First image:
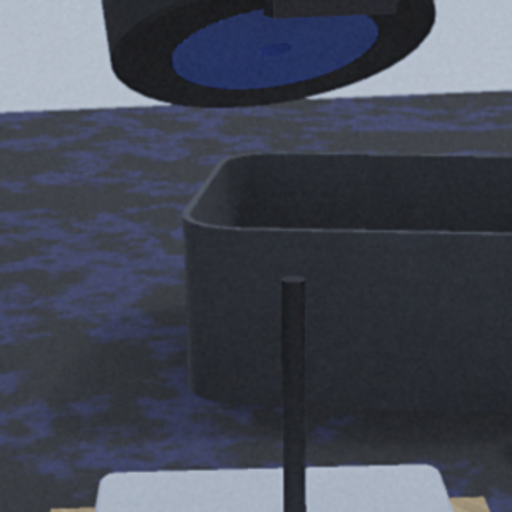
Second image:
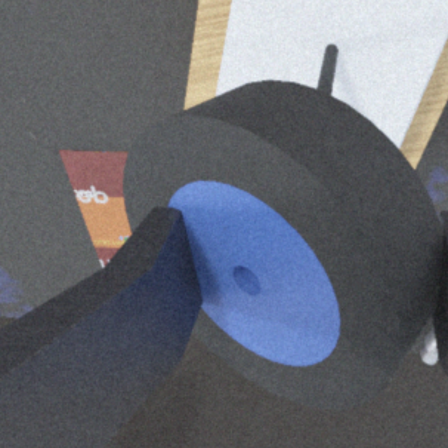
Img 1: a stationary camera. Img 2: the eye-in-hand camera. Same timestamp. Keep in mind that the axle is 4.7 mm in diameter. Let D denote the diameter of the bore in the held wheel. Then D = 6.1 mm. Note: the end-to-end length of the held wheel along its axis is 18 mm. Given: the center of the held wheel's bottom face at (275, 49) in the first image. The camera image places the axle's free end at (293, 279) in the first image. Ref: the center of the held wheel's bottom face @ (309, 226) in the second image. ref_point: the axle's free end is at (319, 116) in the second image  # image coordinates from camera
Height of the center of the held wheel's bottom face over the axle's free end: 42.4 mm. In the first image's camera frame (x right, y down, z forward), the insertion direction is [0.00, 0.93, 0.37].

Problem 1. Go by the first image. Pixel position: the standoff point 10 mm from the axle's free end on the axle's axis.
(292, 227)

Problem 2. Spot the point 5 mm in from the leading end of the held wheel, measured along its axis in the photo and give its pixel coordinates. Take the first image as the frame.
(270, 22)

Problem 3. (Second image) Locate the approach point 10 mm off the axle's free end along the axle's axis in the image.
(316, 134)

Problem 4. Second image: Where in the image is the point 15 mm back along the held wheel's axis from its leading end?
(259, 269)

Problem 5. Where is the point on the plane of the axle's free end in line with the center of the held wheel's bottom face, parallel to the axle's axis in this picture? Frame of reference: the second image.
(324, 129)

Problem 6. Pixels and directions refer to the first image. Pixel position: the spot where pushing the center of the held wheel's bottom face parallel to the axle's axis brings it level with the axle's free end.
(277, 282)

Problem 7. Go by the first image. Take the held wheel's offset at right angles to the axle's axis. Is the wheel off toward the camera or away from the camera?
toward the camera

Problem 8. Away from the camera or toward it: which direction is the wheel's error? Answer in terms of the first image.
Toward the camera.

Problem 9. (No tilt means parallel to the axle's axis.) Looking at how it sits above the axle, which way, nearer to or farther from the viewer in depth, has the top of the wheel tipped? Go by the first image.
Away from the viewer

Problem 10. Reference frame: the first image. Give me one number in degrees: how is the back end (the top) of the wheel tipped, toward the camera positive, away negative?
-28°

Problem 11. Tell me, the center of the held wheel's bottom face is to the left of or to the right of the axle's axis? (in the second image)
Right
